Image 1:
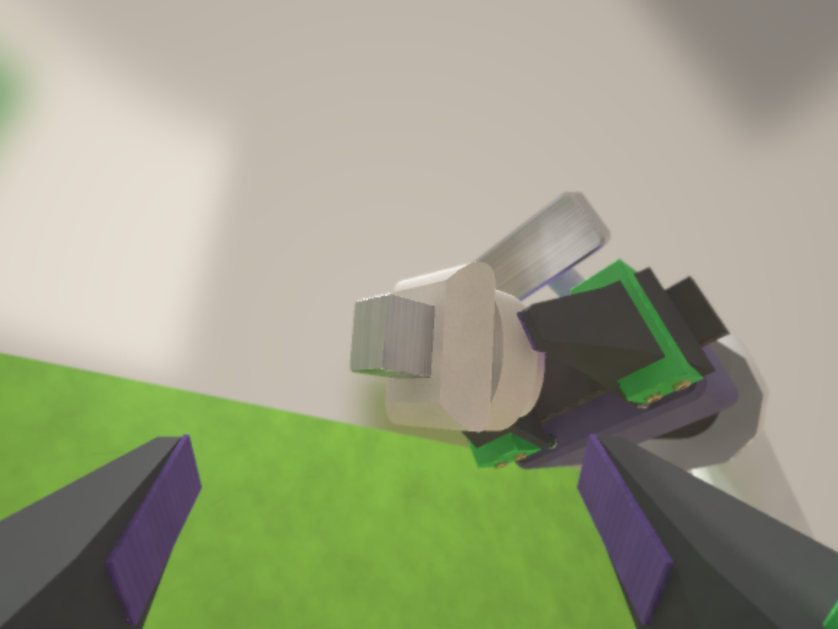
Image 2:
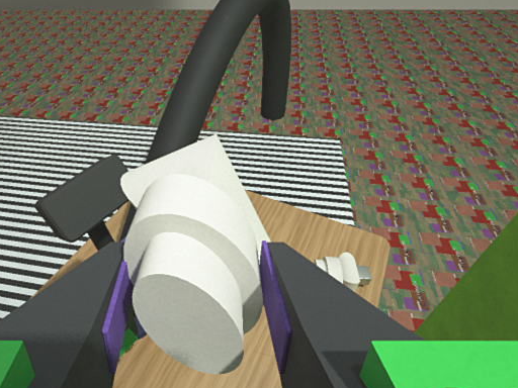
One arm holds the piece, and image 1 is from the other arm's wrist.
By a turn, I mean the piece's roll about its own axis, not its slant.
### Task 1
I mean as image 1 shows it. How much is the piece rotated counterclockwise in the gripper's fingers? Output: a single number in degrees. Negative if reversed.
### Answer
-27
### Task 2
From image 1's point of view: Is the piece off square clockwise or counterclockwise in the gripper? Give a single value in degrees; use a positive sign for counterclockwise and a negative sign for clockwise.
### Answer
-27
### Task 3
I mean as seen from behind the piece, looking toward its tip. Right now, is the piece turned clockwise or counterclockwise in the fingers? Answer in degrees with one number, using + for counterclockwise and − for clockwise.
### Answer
27
